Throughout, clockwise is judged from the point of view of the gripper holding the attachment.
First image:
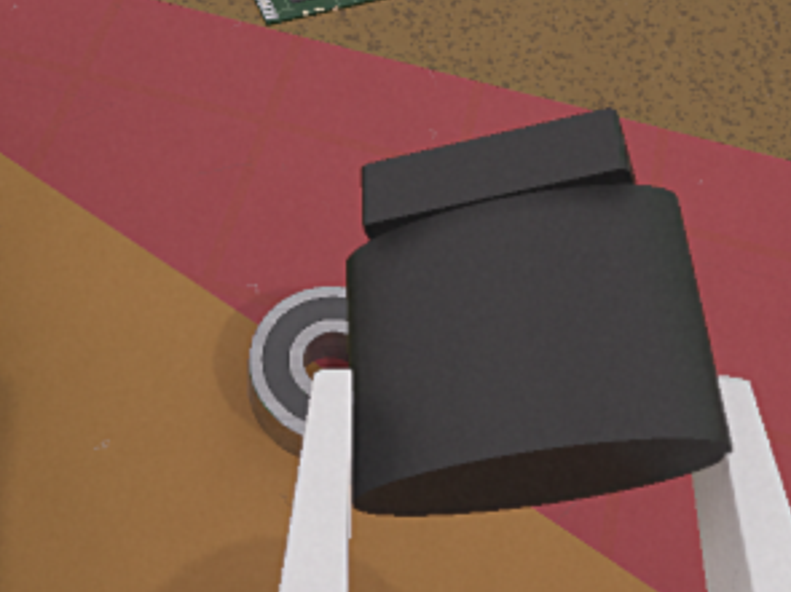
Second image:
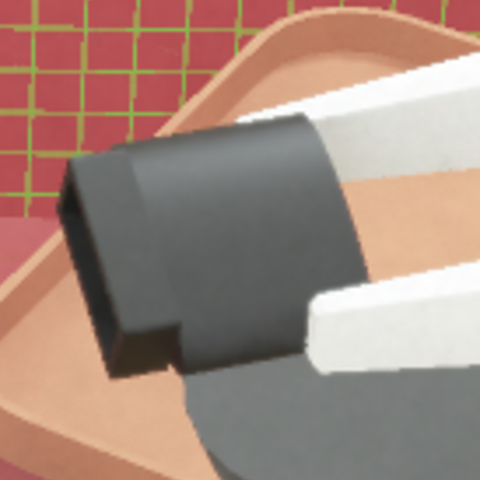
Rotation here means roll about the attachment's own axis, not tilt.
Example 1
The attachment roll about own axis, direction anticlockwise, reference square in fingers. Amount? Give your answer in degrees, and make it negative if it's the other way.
+19
